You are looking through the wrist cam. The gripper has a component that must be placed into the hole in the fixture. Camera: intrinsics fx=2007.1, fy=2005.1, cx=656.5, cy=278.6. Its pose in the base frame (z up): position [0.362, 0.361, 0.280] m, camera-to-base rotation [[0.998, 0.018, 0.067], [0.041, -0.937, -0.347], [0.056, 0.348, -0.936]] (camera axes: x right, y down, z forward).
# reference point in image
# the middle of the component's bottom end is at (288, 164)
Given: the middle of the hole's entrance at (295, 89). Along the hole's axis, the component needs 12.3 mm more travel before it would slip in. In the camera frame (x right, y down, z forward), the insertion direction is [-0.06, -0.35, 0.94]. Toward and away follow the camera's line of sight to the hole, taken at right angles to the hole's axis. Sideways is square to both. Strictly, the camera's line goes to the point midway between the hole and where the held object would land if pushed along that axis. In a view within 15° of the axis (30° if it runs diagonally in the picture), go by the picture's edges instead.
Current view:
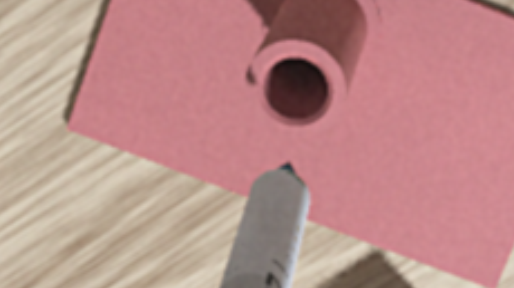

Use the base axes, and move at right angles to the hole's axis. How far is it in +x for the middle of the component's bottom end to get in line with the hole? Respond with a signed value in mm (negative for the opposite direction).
-0.3
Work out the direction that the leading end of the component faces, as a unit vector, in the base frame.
[-0.04, 0.00, -1.00]
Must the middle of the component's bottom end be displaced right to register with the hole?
no
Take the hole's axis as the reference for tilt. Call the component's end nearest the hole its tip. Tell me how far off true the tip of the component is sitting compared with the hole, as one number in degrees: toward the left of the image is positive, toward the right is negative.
2°
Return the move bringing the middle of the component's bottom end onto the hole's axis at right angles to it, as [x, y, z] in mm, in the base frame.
[-0.3, 6.7, 0.0]
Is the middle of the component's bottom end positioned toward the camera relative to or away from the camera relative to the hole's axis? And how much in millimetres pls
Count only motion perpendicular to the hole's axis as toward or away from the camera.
away, 6.1 mm
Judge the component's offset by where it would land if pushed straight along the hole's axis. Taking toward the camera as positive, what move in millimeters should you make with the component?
6.1 mm
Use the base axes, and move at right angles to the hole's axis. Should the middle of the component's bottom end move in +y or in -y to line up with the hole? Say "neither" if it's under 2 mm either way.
+y
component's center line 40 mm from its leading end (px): (259, 270)
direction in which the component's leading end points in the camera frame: [-0.09, -0.35, 0.93]
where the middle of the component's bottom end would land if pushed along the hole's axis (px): (298, 137)
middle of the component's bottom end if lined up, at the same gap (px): (284, 114)
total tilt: 2°
